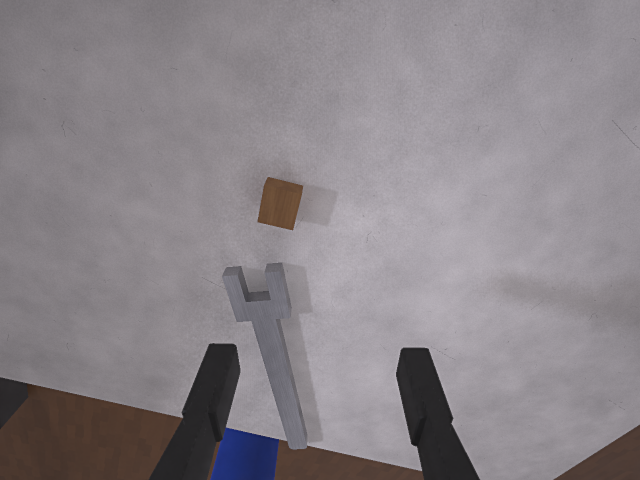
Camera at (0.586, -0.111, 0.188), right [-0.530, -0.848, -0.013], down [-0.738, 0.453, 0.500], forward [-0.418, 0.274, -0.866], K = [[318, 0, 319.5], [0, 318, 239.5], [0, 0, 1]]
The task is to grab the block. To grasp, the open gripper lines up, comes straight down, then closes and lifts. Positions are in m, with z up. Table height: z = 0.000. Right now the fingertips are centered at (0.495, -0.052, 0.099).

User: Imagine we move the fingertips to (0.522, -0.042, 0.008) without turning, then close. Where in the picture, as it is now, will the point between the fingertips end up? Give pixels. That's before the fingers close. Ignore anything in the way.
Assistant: (285, 222)

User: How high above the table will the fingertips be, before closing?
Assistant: 0.008 m

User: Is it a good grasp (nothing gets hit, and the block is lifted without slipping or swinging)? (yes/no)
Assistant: yes
